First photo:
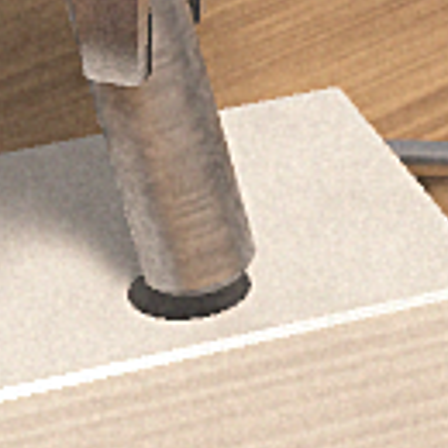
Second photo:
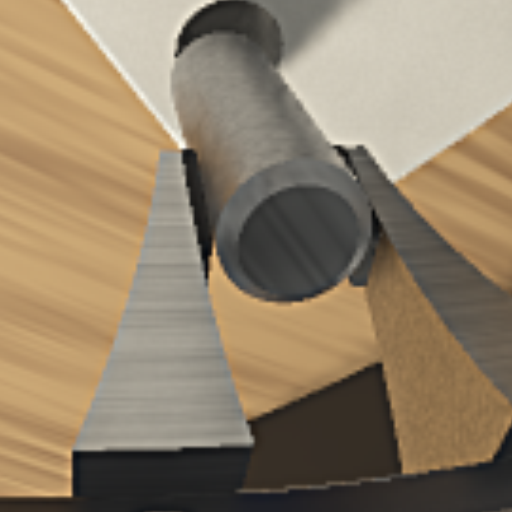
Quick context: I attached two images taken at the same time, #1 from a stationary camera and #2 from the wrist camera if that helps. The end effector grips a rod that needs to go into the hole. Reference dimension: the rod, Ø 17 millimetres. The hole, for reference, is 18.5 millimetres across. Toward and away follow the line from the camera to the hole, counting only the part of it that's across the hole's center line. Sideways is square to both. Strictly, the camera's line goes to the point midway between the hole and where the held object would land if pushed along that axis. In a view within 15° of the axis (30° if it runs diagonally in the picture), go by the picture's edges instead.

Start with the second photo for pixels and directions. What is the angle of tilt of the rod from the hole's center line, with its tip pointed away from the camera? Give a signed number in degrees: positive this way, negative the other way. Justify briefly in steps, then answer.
If it were straight, the rod would be seen about 28° from end-on
It's seen about 19° from end-on
Its rear end leans 28 - 19 = 9° nearer to the camera, so its tip points further from the camera
=> +9

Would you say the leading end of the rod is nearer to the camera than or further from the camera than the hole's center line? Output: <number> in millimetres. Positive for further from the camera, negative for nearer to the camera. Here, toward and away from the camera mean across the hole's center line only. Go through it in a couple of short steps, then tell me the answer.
The second photo: tip at [219, 79], hole at [229, 50]
The first photo: tip at [203, 275], hole at [189, 288]
Let g be the gap along the axis, d the offset away from the second photo's camera, and s the offset to the right in the second photo
s ≈ -3.2 mm
In the second photo it looks 3.9 mm out along the axis: 0.45 g + 0.89 d + 0.02 s = 3.9
In the first photo it looks 1.8 mm out along the axis: 0.88 g - 0.03 d + 0.48 s = 1.8
Solving: g = 3.9 mm, d = 2.5 mm
=> +2.5
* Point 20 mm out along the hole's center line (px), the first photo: [177, 168]
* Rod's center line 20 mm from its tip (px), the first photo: [169, 153]
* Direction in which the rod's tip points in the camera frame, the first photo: [0.23, 0.92, 0.31]
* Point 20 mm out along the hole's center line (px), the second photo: [250, 107]
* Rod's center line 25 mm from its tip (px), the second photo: [245, 130]
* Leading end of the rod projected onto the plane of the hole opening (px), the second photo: [216, 69]
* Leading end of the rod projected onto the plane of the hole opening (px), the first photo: [206, 297]

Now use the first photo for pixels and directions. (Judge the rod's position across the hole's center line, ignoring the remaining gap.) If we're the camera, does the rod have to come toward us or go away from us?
away from us

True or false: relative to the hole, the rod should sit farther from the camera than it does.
True
